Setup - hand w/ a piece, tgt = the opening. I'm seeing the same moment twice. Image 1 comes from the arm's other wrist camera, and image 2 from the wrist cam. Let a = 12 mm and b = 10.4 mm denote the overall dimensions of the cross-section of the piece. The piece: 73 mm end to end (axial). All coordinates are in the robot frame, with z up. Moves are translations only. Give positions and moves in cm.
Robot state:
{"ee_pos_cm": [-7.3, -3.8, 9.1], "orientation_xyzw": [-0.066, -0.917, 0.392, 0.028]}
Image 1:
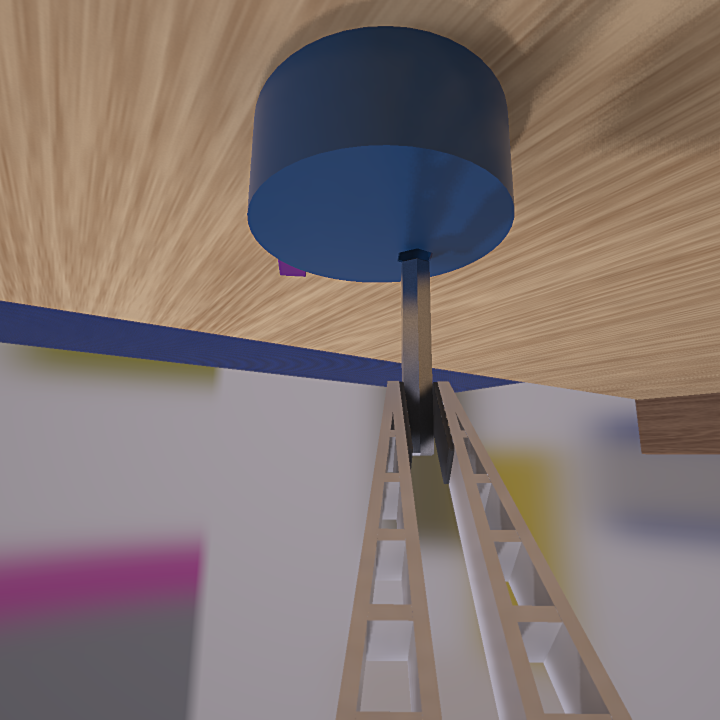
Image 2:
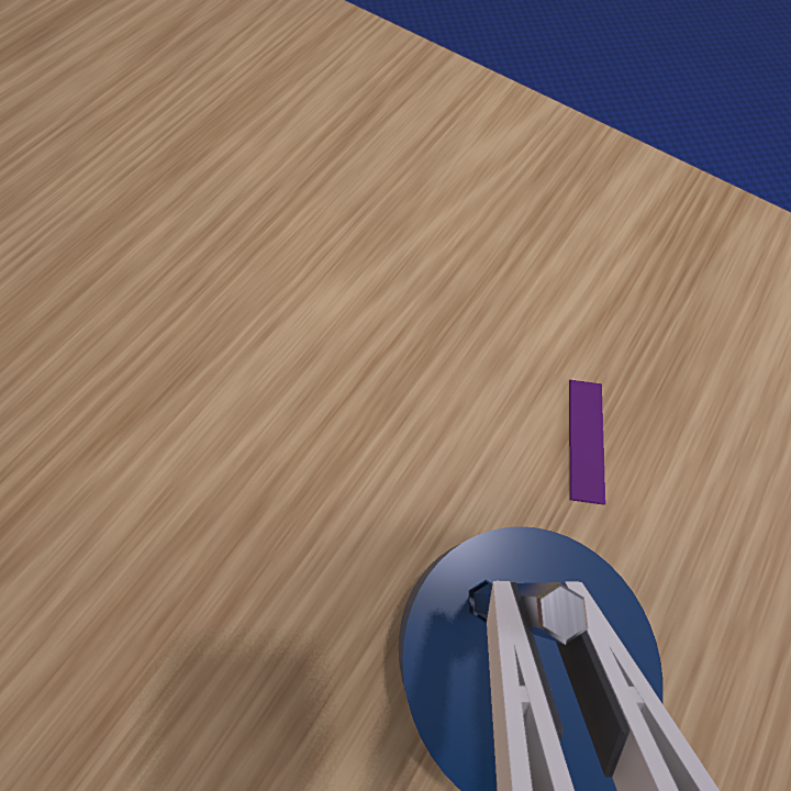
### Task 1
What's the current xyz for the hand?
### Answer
[-7.3, -3.8, 9.1]
